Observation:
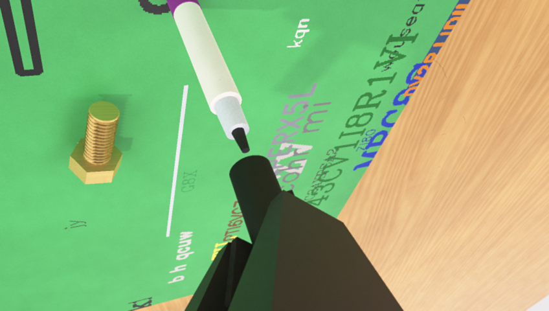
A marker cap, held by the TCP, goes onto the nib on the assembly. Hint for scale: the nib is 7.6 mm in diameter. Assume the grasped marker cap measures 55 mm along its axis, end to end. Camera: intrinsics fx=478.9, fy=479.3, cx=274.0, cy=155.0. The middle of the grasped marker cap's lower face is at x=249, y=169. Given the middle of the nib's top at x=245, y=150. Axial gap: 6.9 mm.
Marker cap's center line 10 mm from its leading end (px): x=260, y=198
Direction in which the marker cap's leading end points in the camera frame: [-0.31, -0.70, 0.64]
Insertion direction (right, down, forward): [-0.36, -0.77, 0.53]
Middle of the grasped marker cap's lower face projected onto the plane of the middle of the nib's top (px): x=241, y=149
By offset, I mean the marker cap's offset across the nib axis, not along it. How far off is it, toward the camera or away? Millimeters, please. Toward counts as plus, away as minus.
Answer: +1 mm
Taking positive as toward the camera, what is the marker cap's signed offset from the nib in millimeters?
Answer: +1 mm
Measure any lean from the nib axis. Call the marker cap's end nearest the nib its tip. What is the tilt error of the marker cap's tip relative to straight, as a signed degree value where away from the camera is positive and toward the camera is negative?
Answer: +7°
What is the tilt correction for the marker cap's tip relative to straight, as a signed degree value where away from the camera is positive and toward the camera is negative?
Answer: -7°
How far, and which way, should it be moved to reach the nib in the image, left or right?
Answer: 1 mm right
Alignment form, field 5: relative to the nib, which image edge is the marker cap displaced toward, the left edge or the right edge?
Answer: Left edge
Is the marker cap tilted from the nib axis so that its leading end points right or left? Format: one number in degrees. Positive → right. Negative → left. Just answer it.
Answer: 2
